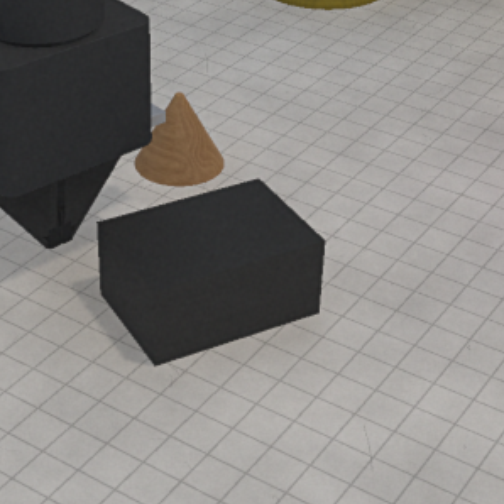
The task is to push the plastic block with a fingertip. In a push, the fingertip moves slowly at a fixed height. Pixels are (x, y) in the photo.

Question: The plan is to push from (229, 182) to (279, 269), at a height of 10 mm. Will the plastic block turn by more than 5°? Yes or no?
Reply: Yes
